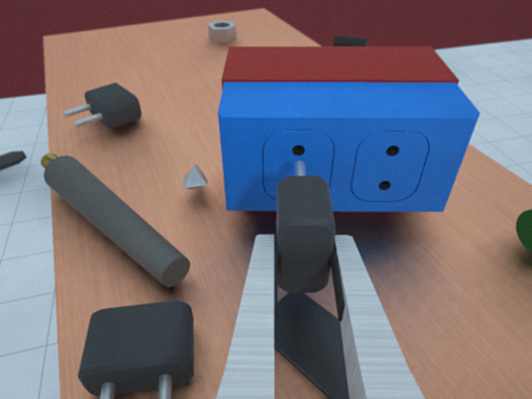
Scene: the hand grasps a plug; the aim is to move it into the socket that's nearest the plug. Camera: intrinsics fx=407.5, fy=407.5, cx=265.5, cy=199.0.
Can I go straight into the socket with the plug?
Yes. It's lined up and straight, so push it straight in.
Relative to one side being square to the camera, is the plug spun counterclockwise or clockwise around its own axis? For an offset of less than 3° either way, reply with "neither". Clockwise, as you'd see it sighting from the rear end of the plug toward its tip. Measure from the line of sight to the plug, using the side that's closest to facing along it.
Clockwise
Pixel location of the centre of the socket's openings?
(297, 168)
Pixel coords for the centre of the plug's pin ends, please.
(298, 182)
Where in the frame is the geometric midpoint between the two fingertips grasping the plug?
(303, 241)
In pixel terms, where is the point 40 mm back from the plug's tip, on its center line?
(303, 251)
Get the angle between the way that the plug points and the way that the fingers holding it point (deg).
0.0°
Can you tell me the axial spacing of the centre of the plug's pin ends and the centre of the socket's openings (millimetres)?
10.4 mm
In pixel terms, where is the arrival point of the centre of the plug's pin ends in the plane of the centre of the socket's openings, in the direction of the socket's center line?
(297, 168)
